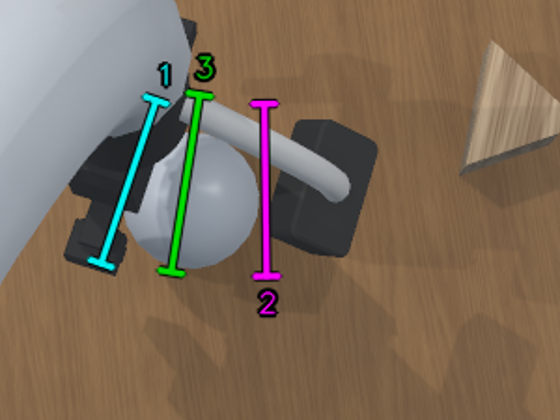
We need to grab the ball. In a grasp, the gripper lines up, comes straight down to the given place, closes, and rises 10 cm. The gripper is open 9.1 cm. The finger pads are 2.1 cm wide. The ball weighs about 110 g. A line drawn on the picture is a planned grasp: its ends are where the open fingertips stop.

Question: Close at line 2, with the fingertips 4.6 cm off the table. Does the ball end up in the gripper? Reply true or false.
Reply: false
